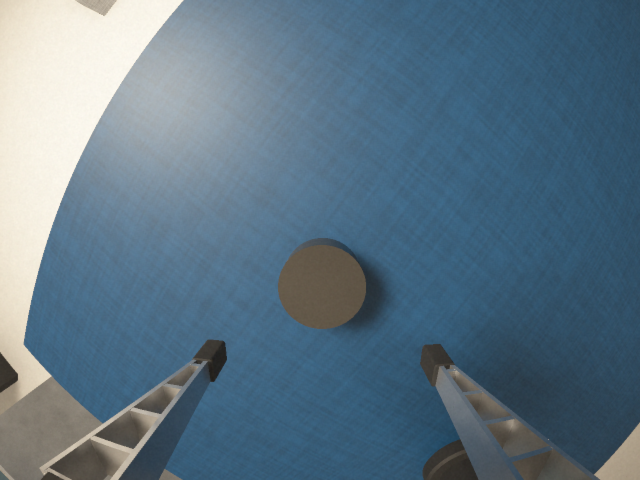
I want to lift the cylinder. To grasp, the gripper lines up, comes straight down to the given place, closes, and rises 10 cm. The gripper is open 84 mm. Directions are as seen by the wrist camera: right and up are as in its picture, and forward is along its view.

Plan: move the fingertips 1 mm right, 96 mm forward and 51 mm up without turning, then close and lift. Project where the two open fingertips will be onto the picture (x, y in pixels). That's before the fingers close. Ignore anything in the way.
[264, 235] and [382, 237]

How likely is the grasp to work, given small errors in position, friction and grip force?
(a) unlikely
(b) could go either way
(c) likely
a
